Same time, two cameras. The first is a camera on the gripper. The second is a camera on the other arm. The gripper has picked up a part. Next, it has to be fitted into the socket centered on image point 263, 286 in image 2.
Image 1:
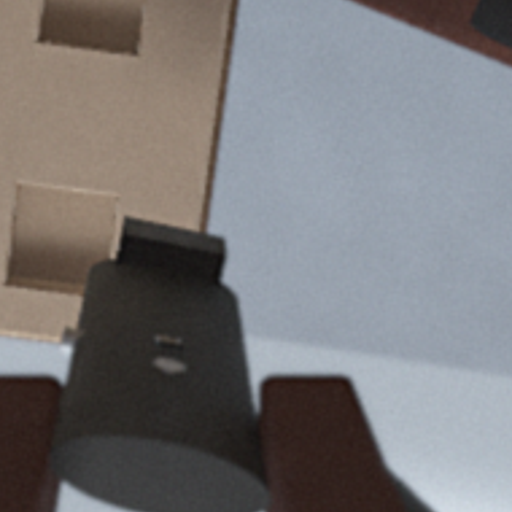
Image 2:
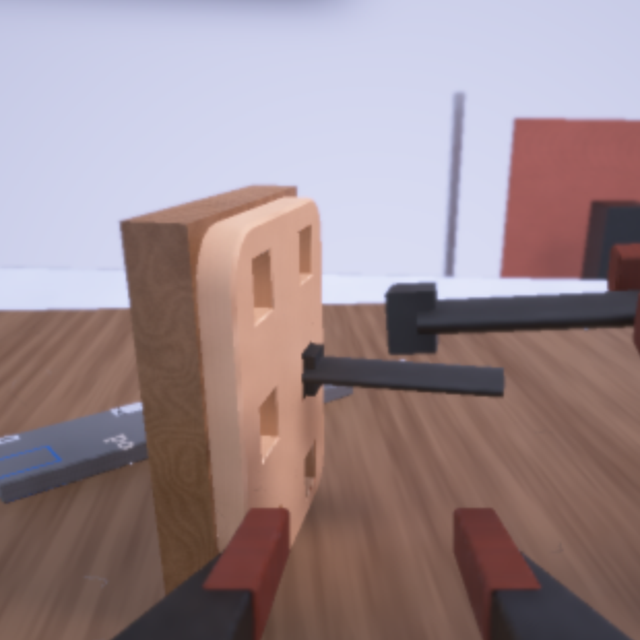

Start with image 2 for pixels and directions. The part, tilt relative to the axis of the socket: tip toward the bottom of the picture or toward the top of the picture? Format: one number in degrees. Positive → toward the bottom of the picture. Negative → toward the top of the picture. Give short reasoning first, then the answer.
Tip at x=389, y=318
30 mm back along its center line: x=560, y=311
If it were straight, that would be at x=559, y=328
The difference has a component of 16.9 px toward the top of the picture
At about 5.77 px/mm, that's 16.9 / 5.77 = 2.9 mm
Its tail end leans asin(2.9 / 30) = 6° that way, so its tip points toward the bottom of the picture
Final answer: 6

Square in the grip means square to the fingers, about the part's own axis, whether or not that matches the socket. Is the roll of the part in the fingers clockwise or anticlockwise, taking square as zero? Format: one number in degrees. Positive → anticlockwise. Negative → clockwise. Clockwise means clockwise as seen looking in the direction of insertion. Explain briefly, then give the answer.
Across its tip, its midline runs from x=387, y=289 to x=391, y=346
Square in the fingers, that would run from x=387, y=291 to x=391, y=344
So it's rolled about 12° clockwise
Final answer: -12

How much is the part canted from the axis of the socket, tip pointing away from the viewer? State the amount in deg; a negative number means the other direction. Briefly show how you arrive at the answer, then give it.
If it were straight, the part would be seen about 83° from end-on
It's seen about 83° from end-on
Its tail end leans 83 - 83 = 0°
Final answer: 0

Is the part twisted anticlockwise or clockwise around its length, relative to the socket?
Clockwise

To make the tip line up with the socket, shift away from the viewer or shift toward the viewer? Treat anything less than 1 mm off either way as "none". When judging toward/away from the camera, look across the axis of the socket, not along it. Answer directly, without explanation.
Away

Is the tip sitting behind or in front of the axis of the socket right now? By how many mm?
10.9 mm in front
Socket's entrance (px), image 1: x=61, y=240
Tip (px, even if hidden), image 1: x=163, y=273
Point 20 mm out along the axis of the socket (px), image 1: x=55, y=266
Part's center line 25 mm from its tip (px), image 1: x=162, y=344
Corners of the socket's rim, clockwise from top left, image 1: x=18, y=183, x=118, y=197, x=104, y=296, x=5, y=282
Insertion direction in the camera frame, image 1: [-0.03, -0.06, 1.00]
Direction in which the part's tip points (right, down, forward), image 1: [0.01, -0.15, 0.99]
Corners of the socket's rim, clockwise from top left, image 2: x=252, y=261, x=271, y=249, x=273, y=308, x=255, y=324
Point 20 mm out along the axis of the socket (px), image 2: x=361, y=291
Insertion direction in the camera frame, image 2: [-0.99, -0.07, 0.14]
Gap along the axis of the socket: 27.1 mm
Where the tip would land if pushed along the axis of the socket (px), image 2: x=245, y=310
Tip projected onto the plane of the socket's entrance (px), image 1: x=157, y=237
